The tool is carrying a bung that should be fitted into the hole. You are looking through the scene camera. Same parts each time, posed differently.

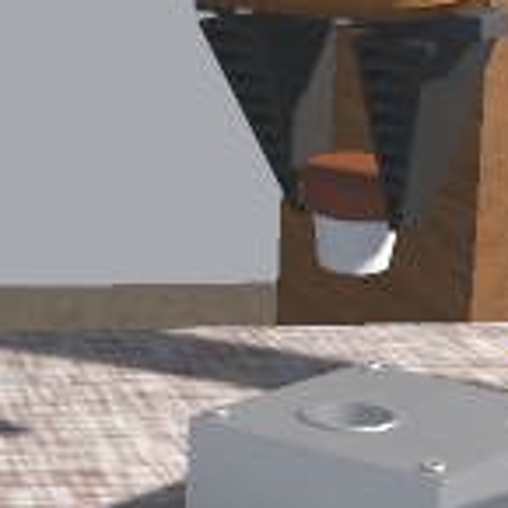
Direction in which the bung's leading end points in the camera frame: [-0.03, 0.95, 0.30]
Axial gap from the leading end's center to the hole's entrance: 4.32 cm

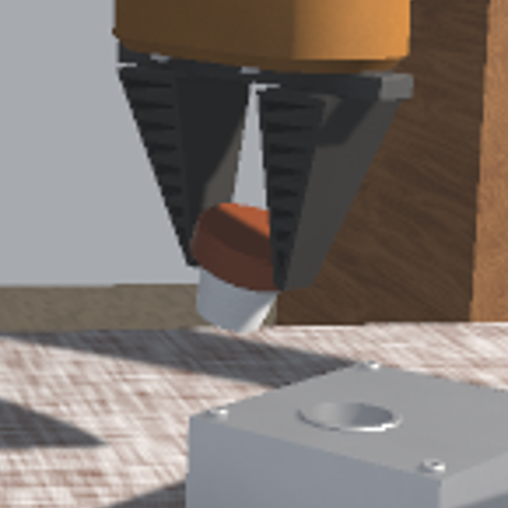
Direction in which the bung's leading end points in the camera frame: [-0.26, 0.87, 0.42]
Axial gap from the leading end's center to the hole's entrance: 2.66 cm

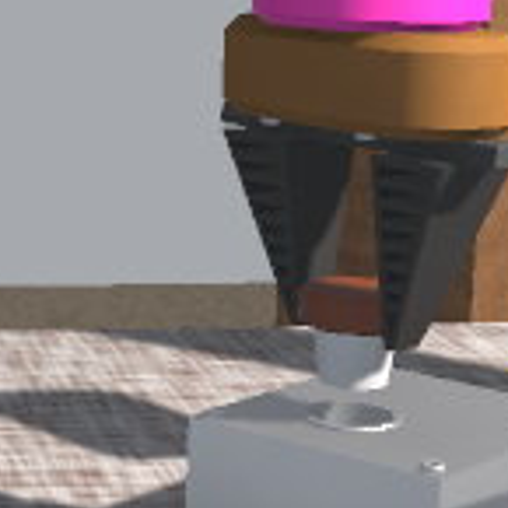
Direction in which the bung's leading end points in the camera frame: [-0.04, 0.99, 0.14]
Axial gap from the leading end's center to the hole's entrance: 0.90 cm

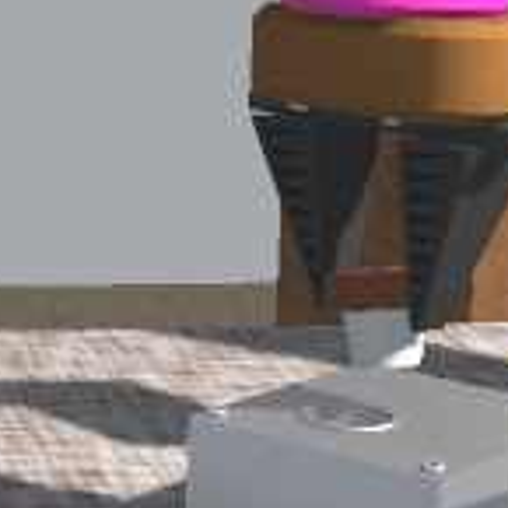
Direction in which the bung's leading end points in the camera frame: [0.06, 1.00, 0.00]
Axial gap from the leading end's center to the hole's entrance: 1.20 cm

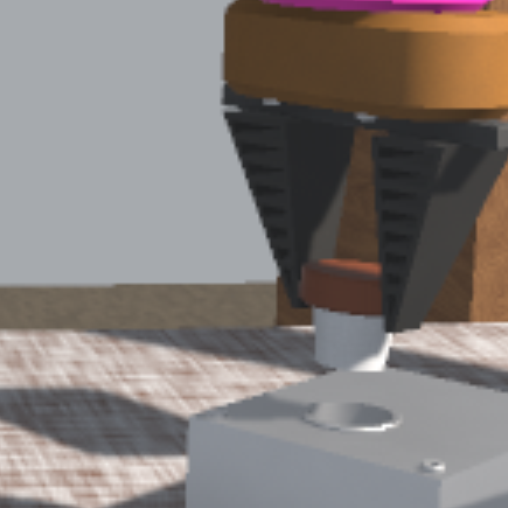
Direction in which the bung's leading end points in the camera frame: [-0.10, 0.99, 0.11]
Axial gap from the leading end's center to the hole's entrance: 1.41 cm

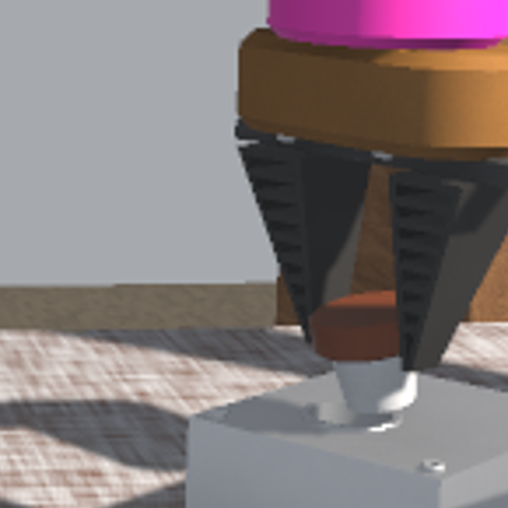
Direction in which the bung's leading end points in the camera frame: [0.16, 0.96, 0.21]
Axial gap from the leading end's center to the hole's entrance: 0.62 cm

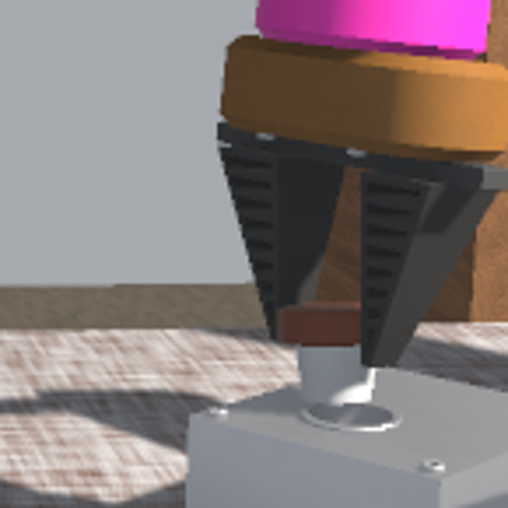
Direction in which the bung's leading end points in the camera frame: [0.03, 1.00, 0.00]
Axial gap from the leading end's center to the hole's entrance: 0.16 cm

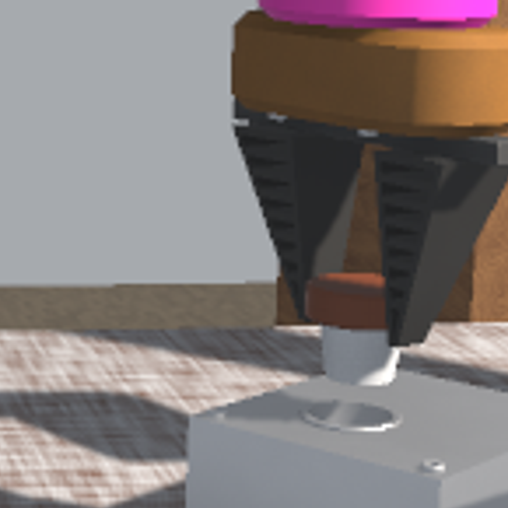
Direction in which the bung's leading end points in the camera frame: [-0.04, 0.99, 0.14]
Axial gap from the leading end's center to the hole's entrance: 0.99 cm
